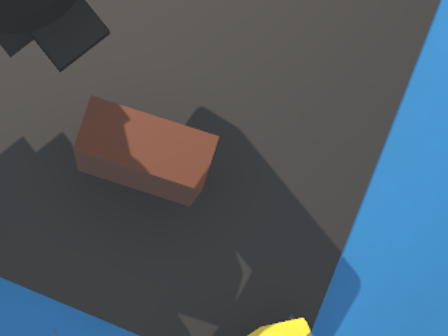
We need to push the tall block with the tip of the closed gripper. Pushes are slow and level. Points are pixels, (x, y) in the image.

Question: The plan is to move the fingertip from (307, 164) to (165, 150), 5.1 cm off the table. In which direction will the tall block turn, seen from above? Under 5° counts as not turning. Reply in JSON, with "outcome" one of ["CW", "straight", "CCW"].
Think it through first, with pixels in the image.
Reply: In the image, it goes mostly left.
The center of mass is at (143, 154). Projected to the push's height, it's at (144, 148).
The push's line passes through the center of mass.
Pushing left, through the center of mass, slides it with almost no turn.
Answer: {"outcome": "straight"}
